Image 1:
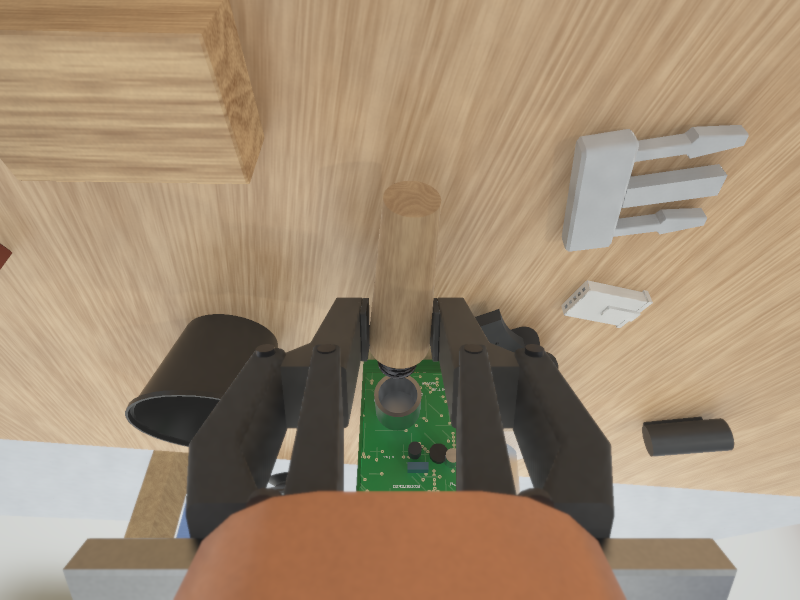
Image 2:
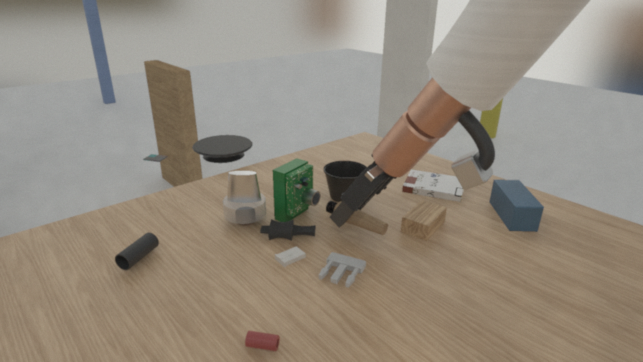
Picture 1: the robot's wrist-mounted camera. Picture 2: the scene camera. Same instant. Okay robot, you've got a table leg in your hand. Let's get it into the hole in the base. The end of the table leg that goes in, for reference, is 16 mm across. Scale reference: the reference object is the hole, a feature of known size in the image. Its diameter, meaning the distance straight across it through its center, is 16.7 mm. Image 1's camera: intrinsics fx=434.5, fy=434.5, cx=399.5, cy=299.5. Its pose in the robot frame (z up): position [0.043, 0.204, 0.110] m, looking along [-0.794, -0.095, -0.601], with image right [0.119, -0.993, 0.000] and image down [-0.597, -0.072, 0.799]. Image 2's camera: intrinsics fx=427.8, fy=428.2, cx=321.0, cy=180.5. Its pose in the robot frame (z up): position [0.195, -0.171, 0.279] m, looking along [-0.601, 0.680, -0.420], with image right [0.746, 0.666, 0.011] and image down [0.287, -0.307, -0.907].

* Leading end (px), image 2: [329, 206]
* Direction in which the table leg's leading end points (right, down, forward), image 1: [-0.05, 0.63, 0.78]

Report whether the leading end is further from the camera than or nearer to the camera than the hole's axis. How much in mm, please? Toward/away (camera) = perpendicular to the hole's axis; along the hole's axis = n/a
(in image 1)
4.5 mm further

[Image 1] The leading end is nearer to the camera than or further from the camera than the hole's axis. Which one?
Further
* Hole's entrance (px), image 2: [316, 198]
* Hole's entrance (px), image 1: [397, 394]
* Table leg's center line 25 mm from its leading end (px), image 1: [400, 325]
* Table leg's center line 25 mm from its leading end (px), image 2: [345, 213]
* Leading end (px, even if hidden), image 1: [397, 362]
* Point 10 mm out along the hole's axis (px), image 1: [397, 383]

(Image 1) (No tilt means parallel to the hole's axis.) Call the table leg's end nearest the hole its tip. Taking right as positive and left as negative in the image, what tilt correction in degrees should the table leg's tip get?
3°

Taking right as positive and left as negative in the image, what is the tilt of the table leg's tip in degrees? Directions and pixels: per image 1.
-3°

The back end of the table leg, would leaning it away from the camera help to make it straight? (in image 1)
No

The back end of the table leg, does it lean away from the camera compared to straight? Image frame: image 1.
Yes
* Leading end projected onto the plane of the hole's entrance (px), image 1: [397, 384]
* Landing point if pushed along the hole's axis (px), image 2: [316, 201]
